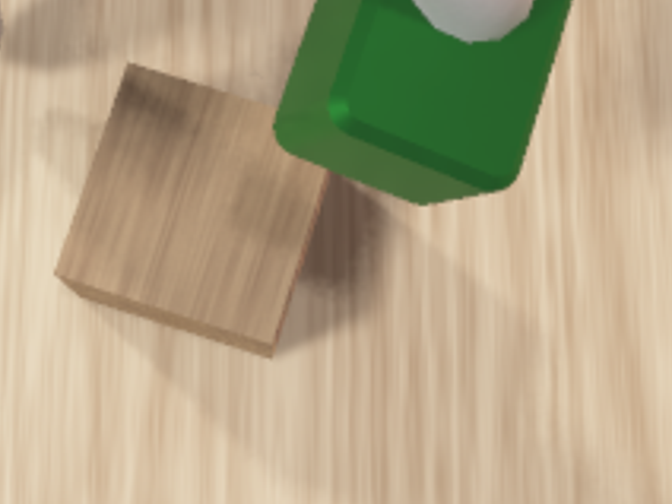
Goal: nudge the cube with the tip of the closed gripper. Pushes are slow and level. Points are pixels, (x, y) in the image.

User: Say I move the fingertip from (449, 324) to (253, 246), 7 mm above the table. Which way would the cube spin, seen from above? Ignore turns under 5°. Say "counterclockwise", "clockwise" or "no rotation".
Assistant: no rotation
